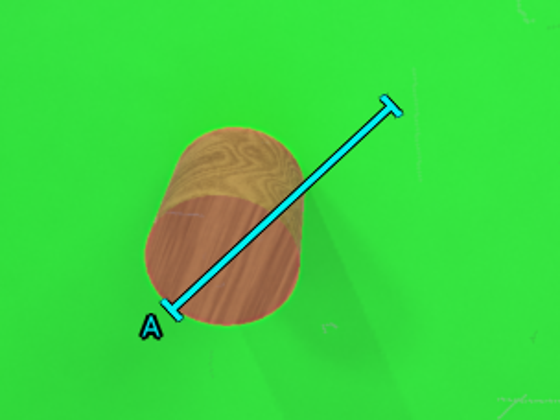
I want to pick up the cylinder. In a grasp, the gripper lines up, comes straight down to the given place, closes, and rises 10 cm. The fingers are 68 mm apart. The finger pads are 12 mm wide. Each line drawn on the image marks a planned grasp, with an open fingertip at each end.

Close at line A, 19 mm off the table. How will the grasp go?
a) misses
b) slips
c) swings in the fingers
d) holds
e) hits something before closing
d
